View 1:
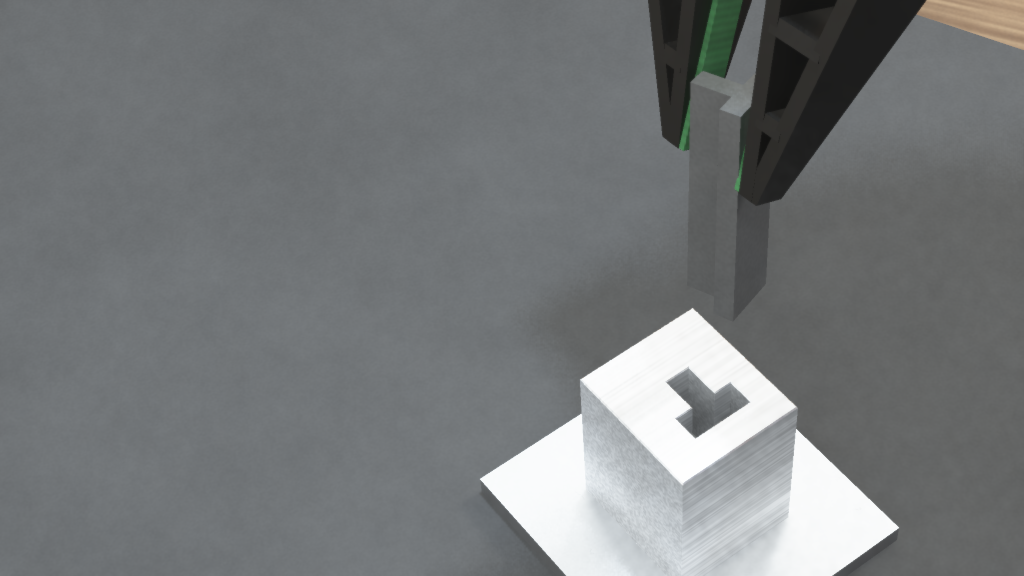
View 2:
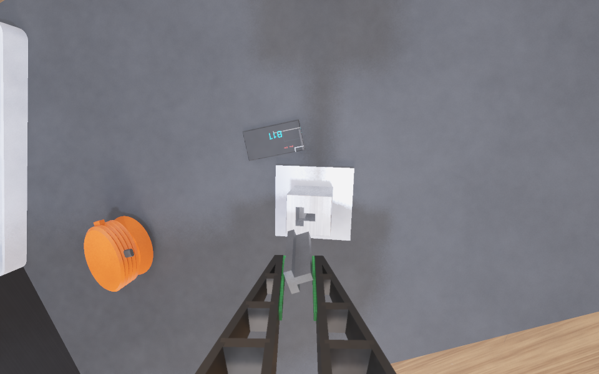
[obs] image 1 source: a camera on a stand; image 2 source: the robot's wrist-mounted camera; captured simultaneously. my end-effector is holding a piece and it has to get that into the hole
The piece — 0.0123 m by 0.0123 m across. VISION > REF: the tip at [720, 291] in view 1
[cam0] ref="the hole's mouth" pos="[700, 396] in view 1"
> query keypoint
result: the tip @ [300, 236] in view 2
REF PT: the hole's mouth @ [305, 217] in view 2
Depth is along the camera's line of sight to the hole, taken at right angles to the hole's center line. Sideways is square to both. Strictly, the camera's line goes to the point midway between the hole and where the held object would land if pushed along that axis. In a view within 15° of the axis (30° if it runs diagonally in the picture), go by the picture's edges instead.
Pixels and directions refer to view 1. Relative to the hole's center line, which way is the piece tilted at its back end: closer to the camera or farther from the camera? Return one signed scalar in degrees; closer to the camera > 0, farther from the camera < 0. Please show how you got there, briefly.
If it were straight, the piece would be seen about 39° from end-on
It's seen about 48° from end-on
Its back end leans 48 - 39 = 9° farther from the camera, so its tip points closer to the camera
Answer: -9
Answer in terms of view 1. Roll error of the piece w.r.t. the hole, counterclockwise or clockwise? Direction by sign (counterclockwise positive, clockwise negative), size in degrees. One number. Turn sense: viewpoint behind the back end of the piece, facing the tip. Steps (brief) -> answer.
Across its tip, its midline runs from [692, 279] to [749, 302]
Matched to the hole, that would run from [699, 274] to [742, 308]
So it's rolled about 20° counterclockwise
Answer: 20
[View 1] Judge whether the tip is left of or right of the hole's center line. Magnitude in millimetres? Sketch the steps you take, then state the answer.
Tip at [720, 291], hole at [700, 396]
Gap along the axis ≈ 29.3 mm
Pushed straight in, it lands at [717, 384]
Its miss has a component of 17.2 px right
Scale that way ≈ 5.08 px/mm
Offset = 17.2 / 5.08 = 3.4 mm
Answer: right, 3.4 mm
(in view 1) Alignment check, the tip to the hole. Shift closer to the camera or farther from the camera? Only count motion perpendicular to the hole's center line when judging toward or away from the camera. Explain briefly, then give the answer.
View 1: tip at [720, 291], hole at [700, 396]
View 2: tip at [300, 236], hole at [305, 217]
Let g be the gap along the axis, d the offset away from view 1's camera, and s the offset to the right in view 1
s ≈ 3.4 mm
In view 1 it looks 19.9 mm out along the axis: 0.59 g + 0.81 d - 0.01 s = 19.9
In view 2 it looks 1.8 mm across the axis (right is positive): 0.93 d - 0.36 s = 1.8
Solving: g = 29.3 mm, d = 3.3 mm
Answer: closer
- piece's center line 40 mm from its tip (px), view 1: [726, 119]
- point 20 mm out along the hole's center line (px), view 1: [701, 334]
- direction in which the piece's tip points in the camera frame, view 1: [0.04, 0.75, 0.66]
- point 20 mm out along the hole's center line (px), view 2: [301, 225]
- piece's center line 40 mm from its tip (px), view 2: [299, 272]
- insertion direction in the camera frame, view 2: [0.13, -0.17, 0.98]
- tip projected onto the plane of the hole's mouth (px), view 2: [305, 223]
